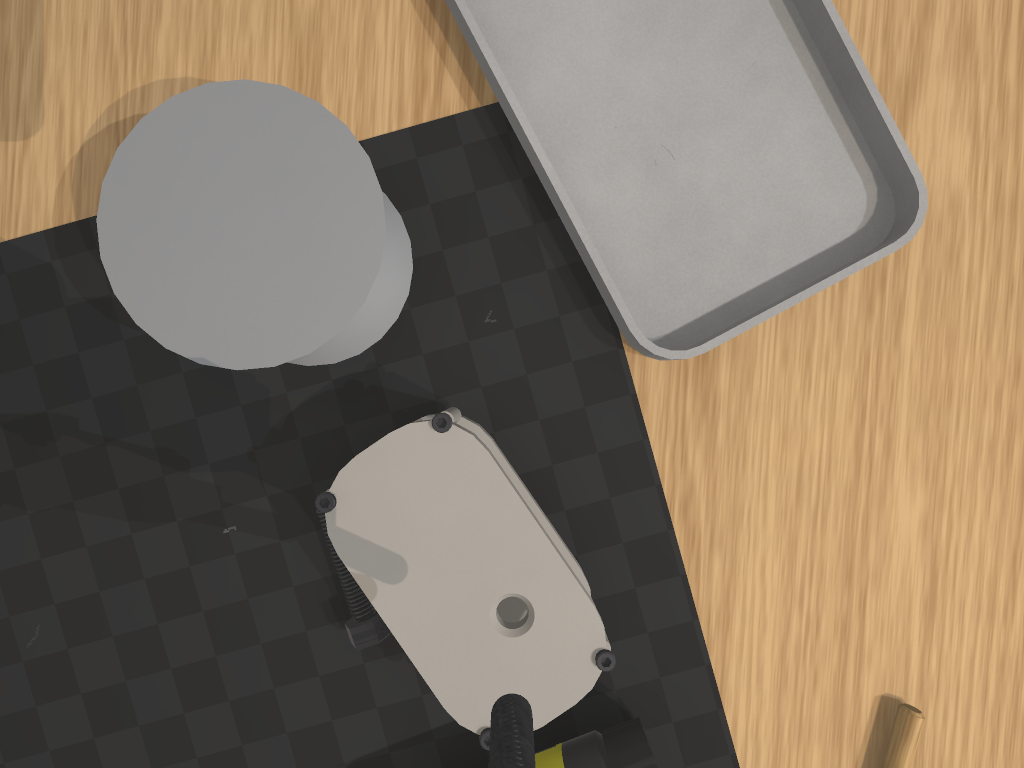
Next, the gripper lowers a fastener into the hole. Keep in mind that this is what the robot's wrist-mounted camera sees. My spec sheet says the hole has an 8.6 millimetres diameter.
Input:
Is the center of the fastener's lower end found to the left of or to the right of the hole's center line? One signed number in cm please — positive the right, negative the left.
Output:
-0.01

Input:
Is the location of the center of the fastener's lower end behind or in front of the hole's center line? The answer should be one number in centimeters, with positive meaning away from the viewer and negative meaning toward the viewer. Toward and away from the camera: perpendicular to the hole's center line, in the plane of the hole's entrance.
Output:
+0.20

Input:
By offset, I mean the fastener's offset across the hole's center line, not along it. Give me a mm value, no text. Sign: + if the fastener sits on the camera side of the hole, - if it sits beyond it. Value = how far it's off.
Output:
-2.0
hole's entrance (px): (512, 615)
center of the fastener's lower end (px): (511, 712)
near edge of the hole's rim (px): (512, 599)
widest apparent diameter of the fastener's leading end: 40 px
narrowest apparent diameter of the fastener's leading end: 40 px
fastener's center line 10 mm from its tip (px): (511, 749)
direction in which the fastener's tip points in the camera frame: [0.00, -0.02, 1.00]
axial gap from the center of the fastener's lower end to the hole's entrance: 3.68 cm
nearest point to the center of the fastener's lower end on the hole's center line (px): (512, 702)
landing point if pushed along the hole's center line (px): (511, 622)
